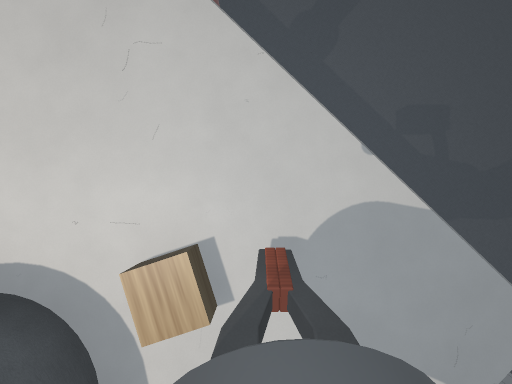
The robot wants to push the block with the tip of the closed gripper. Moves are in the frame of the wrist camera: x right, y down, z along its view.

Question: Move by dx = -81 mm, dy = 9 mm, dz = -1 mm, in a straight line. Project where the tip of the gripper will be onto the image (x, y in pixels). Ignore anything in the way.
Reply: [136, 273]

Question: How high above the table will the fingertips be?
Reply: 16 mm

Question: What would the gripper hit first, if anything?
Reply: The block

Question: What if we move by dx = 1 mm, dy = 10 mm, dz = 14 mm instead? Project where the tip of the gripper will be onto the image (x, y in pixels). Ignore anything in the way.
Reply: [275, 265]
